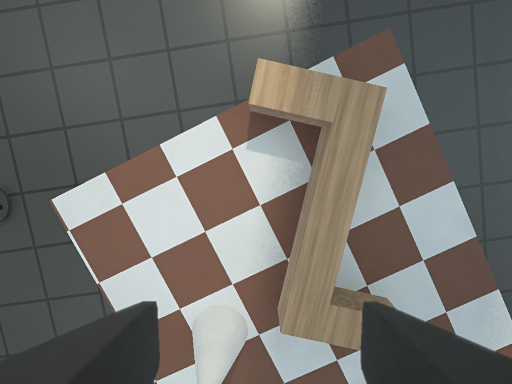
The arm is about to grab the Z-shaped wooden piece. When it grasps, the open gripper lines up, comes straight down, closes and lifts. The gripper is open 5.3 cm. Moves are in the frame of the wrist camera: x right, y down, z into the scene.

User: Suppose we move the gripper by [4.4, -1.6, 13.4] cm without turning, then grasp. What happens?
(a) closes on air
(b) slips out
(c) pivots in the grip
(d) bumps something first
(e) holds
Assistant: e

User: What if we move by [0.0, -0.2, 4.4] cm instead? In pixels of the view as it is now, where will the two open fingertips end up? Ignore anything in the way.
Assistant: [193, 277] and [324, 277]

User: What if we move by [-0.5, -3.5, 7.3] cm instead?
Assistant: [195, 196] and [301, 196]

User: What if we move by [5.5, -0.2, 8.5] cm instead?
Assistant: [311, 257] and [410, 257]

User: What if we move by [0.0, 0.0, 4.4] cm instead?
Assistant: [193, 282] and [323, 283]

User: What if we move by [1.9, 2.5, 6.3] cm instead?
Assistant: [242, 324] and [356, 324]

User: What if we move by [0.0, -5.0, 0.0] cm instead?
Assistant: [158, 142] and [361, 142]

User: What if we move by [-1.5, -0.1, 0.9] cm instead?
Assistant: [117, 314] and [300, 314]

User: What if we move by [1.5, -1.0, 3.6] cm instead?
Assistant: [229, 262] and [369, 262]
